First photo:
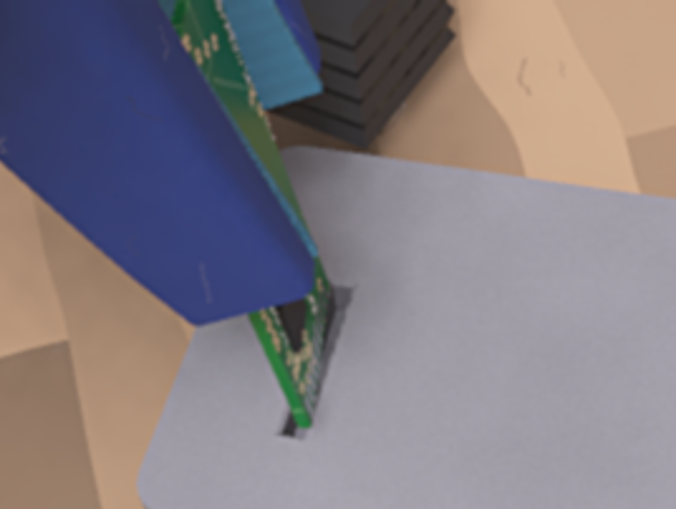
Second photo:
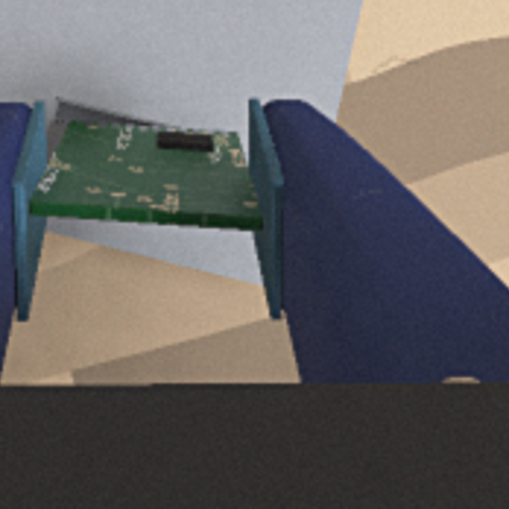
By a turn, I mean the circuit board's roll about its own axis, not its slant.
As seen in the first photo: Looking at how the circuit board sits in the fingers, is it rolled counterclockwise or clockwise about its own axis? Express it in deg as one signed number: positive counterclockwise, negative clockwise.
-4.3

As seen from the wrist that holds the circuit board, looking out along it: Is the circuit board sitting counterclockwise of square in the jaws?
No

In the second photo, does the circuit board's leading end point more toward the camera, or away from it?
Away

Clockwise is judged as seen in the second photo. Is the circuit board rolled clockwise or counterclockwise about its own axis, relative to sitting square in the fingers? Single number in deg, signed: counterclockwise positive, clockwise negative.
-4.3
